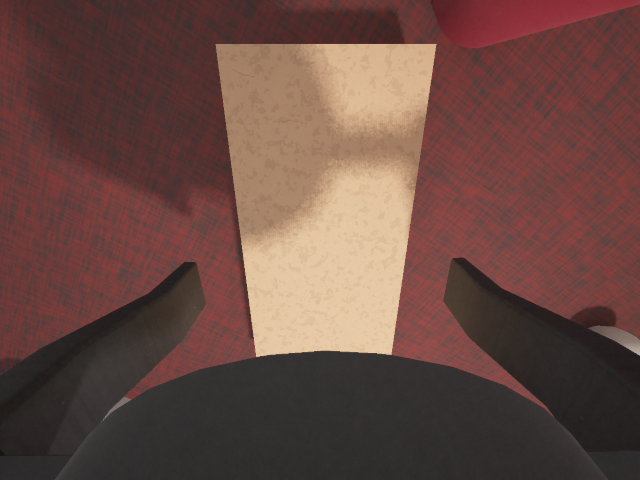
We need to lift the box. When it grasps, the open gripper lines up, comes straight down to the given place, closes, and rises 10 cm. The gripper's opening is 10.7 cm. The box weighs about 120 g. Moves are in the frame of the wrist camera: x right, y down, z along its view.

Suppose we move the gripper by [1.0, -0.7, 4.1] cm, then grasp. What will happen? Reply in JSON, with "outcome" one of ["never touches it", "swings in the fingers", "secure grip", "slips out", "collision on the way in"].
{"outcome": "secure grip"}
